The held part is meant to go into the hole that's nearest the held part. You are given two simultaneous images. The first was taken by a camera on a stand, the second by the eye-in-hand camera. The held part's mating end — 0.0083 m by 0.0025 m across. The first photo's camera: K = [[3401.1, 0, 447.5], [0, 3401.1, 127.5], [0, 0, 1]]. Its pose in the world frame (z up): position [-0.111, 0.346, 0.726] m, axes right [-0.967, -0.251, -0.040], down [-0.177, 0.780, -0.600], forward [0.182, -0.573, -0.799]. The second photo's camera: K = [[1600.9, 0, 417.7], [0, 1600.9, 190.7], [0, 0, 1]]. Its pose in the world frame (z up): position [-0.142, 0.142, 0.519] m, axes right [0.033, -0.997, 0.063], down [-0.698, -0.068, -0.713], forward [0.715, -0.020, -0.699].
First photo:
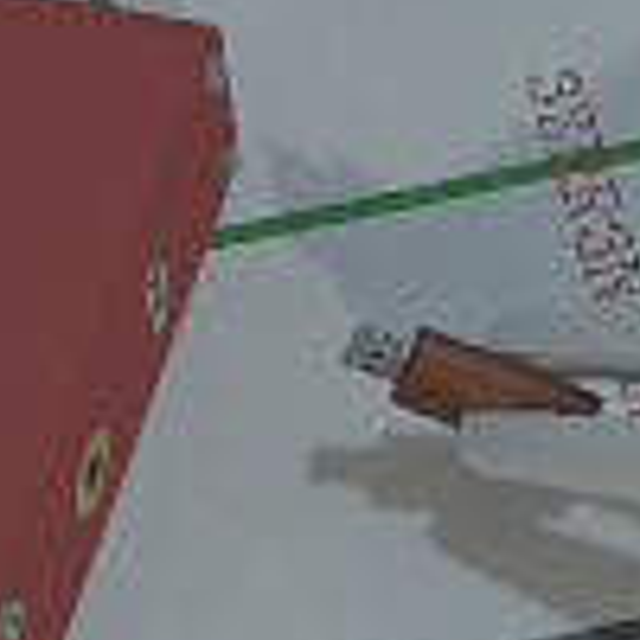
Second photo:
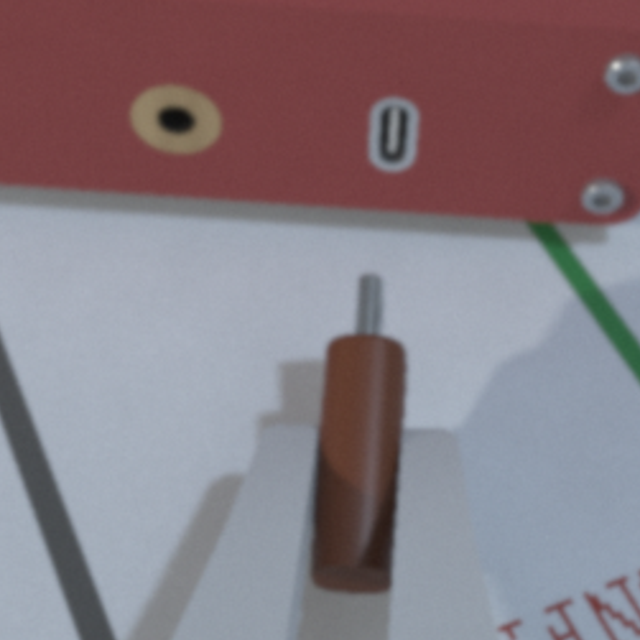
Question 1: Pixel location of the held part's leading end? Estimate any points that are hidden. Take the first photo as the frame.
[348, 343]
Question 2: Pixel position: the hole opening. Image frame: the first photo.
[157, 296]
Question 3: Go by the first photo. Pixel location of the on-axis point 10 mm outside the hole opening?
[239, 313]
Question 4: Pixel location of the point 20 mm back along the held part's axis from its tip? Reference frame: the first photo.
[509, 403]
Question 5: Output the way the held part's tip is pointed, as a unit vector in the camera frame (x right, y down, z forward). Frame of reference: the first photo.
[-0.93, -0.36, -0.08]
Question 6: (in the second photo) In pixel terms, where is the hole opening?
[393, 135]
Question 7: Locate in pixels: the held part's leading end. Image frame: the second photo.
[371, 289]
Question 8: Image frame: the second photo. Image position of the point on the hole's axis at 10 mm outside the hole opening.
[389, 197]
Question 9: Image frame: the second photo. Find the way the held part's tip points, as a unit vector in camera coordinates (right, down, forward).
[0.05, -0.89, 0.46]
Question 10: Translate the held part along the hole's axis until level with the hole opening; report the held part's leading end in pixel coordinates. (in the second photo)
[383, 134]
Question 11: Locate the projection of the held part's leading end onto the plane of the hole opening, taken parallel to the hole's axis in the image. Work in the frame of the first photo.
[154, 304]
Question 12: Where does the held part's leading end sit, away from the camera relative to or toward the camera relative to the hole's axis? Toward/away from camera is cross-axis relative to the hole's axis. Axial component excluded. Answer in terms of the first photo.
Toward
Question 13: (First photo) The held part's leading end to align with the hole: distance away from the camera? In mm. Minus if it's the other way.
+1
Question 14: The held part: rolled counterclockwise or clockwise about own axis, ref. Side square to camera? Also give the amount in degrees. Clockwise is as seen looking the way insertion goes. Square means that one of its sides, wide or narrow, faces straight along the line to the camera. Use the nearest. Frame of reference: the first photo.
Unclear from this view: somewhere between 35° clockwise and 7° counterclockwise. A closer look or another angle would help.
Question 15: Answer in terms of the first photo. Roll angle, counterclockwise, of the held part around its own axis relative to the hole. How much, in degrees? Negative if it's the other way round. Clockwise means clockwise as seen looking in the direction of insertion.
+3
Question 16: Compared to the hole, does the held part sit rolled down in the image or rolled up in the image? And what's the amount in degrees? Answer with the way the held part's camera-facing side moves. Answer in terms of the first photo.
Down, 3°
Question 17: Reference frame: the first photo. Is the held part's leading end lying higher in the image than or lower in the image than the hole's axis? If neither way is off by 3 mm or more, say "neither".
neither
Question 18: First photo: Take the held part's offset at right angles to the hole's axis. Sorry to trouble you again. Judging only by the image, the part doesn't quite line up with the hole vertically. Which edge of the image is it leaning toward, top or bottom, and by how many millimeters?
Bottom, 1 mm
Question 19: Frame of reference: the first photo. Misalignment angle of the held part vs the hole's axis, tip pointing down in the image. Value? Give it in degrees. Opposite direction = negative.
-10
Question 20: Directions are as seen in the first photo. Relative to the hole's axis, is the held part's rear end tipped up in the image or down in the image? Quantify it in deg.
Down, 10°
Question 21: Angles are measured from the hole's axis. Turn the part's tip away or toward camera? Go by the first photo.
away
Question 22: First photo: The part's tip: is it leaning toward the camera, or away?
toward
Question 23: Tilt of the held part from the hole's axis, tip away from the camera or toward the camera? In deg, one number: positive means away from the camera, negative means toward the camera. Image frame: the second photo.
-18
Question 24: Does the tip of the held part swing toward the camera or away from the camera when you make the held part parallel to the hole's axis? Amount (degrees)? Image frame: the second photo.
Away, 18°
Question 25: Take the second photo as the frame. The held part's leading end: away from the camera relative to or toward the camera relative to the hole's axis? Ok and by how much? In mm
0 mm
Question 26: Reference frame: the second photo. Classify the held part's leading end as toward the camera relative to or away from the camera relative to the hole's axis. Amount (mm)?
0 mm
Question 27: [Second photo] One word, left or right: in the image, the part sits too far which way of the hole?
left
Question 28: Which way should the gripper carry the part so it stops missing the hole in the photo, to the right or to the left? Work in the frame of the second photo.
It should carry it to the right.
